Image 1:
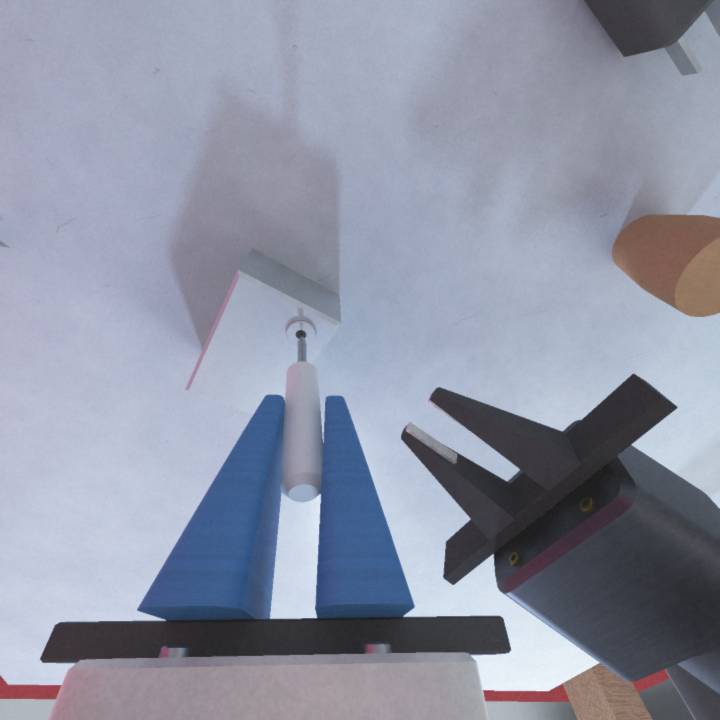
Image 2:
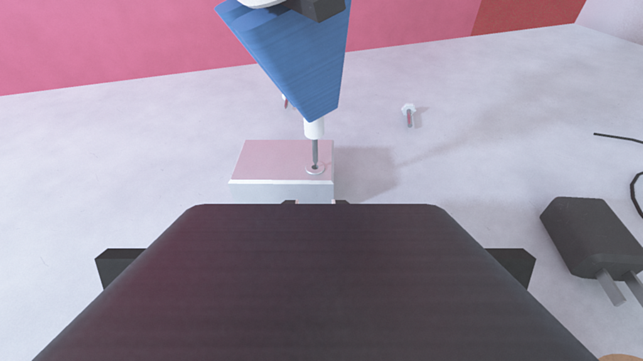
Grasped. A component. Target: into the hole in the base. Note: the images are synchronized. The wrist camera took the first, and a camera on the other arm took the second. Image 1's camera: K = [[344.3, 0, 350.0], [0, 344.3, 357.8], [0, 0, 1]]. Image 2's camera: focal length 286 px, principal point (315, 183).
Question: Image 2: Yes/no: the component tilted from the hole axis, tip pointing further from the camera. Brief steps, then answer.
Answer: If it were straight, the component would be seen about 49° from end-on
It's seen about 45° from end-on
Its rear end leans 49 - 45 = 4° nearer to the camera, so its tip points further from the camera
=> Yes
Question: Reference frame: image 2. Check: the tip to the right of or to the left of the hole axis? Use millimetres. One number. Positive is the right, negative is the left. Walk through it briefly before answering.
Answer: Tip at (315, 166), hole at (315, 167)
Gap along the axis ≈ 1.0 mm
Pushed straight in, it lands at (315, 167)
Its miss has a component of 0.6 px to the right
Scale that way ≈ 1.56 px/mm
Offset = 0.6 / 1.56 = 0.4 mm
=> 0.4
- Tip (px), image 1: (301, 335)
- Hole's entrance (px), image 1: (301, 334)
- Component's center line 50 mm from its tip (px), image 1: (302, 421)
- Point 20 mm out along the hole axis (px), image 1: (297, 361)
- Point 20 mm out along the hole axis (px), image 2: (313, 141)
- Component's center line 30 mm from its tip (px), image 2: (314, 128)
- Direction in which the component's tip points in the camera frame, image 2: [0.03, 0.66, 0.75]
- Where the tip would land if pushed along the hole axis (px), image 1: (301, 334)
